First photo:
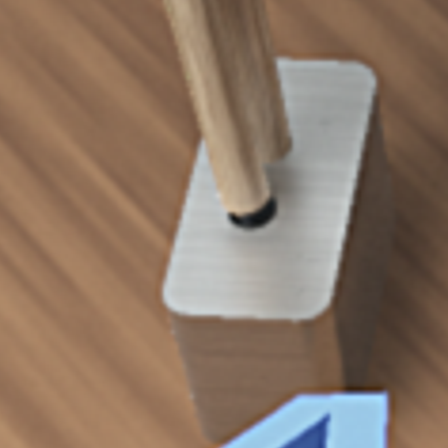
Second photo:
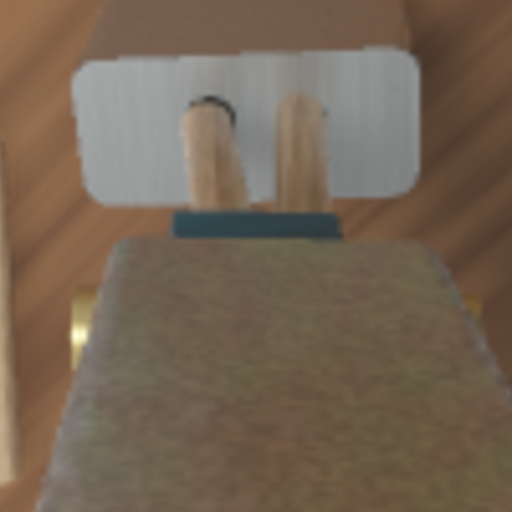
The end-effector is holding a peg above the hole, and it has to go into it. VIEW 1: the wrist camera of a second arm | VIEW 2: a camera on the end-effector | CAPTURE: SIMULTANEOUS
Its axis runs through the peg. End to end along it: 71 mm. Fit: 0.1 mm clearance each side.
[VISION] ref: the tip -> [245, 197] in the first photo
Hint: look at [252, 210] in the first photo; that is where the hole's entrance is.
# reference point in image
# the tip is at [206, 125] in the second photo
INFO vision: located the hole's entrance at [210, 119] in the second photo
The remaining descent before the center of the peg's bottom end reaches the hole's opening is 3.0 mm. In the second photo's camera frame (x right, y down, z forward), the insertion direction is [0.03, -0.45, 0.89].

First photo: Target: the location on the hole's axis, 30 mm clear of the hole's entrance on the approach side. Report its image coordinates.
[217, 52]

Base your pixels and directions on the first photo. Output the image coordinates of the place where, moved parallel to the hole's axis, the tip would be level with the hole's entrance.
[248, 212]

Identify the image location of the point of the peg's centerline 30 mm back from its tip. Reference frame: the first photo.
[196, 16]

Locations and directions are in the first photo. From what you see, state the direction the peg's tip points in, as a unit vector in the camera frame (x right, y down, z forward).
[0.14, 0.69, 0.71]

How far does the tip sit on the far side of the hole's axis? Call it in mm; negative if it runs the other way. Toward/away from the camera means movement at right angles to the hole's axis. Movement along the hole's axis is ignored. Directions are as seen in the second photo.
-0.5

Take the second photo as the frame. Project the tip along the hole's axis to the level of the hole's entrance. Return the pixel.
[207, 116]

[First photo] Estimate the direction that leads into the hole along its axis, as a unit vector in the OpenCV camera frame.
[0.07, 0.59, 0.80]

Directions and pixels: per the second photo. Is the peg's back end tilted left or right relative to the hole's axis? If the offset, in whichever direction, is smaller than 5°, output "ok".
Right

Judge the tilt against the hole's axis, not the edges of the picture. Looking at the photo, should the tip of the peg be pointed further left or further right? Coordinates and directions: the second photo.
It should be pointed further right.

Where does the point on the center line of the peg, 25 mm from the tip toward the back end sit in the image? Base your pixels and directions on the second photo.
[221, 202]

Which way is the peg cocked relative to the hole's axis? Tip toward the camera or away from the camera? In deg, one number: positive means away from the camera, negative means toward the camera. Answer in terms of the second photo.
6
